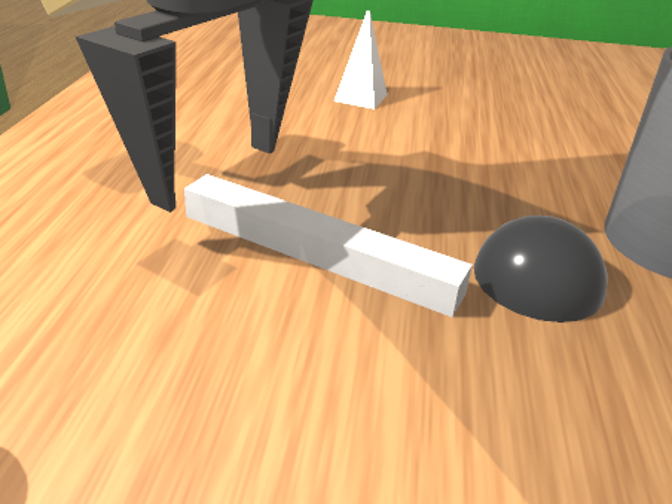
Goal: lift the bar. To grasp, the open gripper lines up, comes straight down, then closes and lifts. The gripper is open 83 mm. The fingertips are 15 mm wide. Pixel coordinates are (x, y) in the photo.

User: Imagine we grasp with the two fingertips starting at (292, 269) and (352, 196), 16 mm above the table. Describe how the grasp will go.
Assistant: It's held firmly, and lifts cleanly.
